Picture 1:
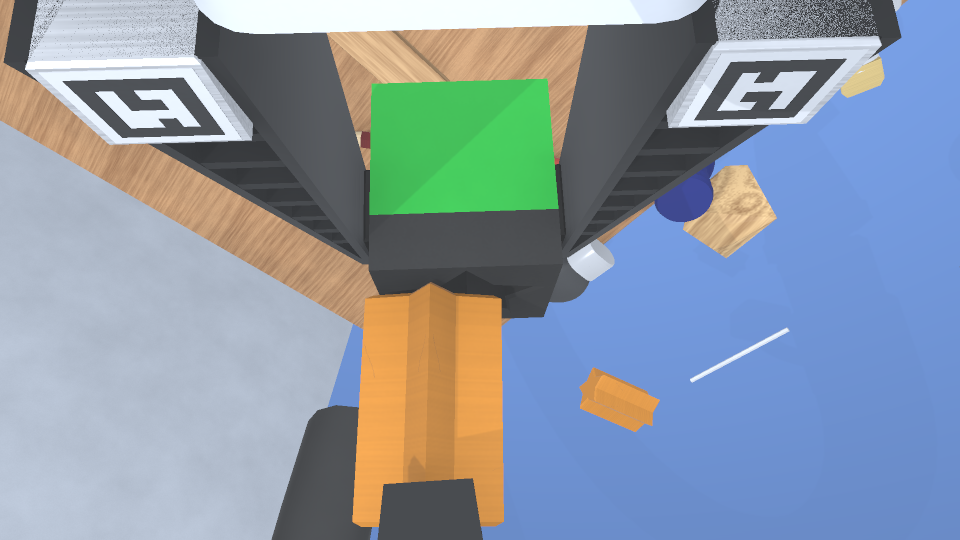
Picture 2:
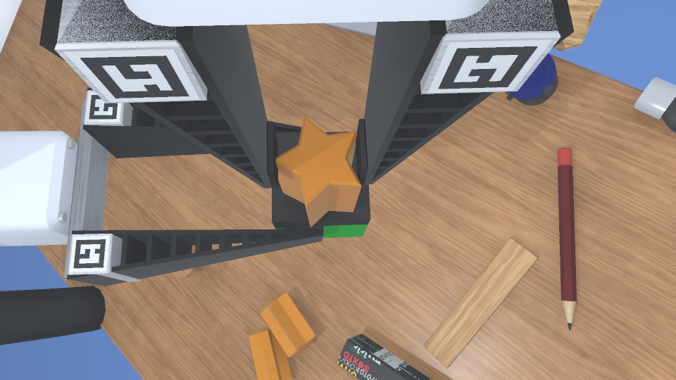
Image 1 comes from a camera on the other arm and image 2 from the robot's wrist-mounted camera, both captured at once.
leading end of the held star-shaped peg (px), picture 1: (434,301)
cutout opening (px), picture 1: (467,296)
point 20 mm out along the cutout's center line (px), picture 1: (469,376)
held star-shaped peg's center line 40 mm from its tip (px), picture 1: (430,467)
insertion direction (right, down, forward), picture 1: [-0.04, -0.94, 0.33]
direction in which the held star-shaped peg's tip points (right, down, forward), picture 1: [0.00, -0.94, 0.33]
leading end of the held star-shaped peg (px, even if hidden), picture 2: (321,191)
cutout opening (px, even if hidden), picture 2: (320,175)
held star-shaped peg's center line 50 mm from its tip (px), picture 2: (320,160)
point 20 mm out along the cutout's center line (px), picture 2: (319,161)
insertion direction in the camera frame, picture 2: [-0.03, 0.26, 0.96]
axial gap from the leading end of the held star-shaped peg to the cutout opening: 1 mm
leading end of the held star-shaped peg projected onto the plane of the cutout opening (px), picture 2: (321,192)
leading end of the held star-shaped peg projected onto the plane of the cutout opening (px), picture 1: (434,298)
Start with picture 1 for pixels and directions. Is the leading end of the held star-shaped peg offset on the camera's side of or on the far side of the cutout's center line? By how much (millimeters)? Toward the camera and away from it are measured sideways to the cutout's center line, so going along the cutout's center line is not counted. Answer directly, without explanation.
far side, 1 mm
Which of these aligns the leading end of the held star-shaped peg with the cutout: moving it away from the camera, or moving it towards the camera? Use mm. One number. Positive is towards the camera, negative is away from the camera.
+1
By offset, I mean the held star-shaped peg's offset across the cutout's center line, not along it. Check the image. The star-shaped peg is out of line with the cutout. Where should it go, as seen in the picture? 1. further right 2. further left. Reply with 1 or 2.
1
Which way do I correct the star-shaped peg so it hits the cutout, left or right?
right
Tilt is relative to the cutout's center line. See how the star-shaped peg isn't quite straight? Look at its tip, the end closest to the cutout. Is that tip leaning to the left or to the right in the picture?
Right
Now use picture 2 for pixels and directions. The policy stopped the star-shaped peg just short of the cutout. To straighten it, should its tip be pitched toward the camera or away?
Its tip should be pitched toward the camera.
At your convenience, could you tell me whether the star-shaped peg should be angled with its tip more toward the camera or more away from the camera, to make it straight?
Toward
